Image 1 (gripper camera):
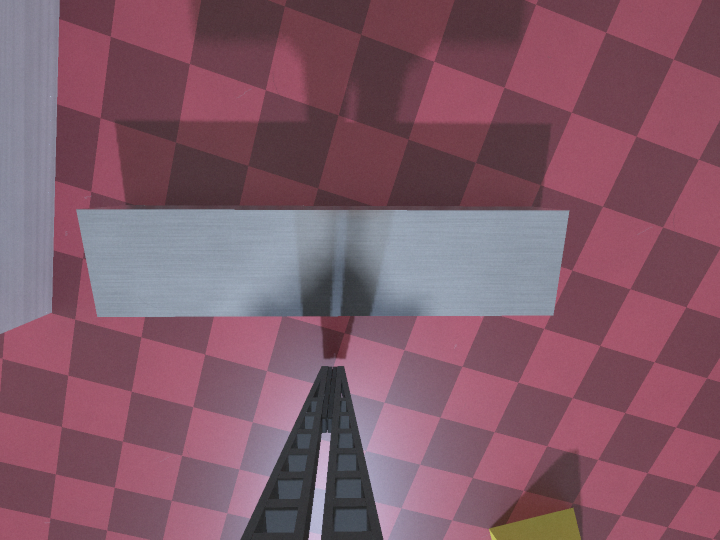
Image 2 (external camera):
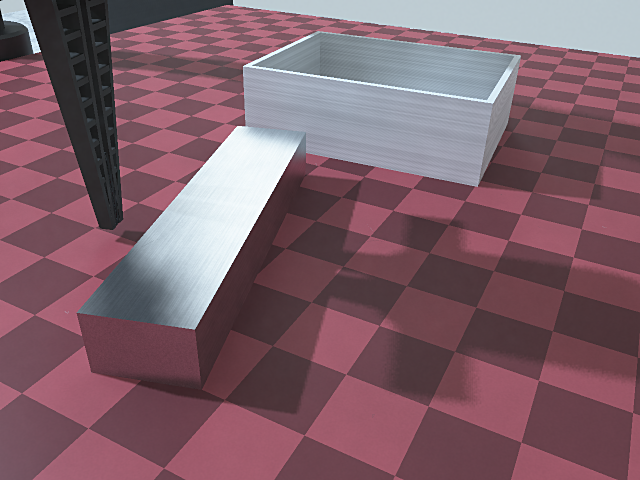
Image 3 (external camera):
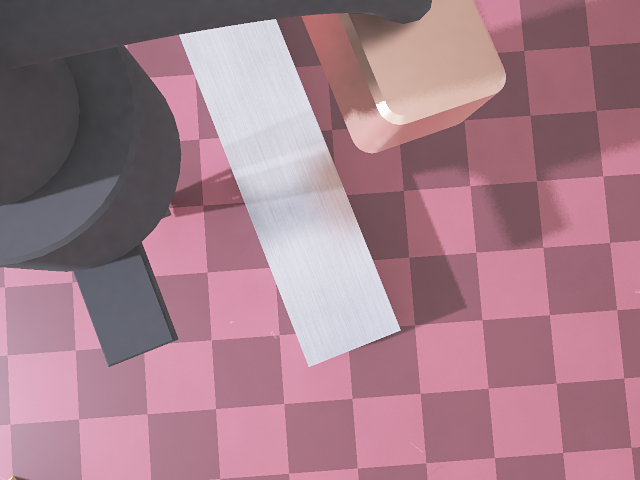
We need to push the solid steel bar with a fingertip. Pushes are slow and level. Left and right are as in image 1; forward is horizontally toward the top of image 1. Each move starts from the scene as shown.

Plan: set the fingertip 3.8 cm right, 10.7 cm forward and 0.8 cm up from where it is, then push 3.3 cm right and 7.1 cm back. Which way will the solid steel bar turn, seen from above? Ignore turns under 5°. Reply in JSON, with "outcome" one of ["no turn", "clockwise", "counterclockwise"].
{"outcome": "clockwise"}

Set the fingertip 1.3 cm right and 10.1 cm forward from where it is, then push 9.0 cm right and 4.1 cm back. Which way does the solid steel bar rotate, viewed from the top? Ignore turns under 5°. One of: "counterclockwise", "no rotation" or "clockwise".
clockwise

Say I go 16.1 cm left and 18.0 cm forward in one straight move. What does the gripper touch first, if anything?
The solid steel bar

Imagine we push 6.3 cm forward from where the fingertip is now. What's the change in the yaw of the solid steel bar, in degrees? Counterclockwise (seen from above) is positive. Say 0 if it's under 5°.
0

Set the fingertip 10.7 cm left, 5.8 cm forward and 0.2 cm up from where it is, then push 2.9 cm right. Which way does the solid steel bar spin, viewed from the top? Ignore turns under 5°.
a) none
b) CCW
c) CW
a

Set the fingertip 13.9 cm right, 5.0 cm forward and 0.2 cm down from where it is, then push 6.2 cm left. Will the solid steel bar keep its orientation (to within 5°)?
Yes

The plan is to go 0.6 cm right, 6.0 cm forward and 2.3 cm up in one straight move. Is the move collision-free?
No.
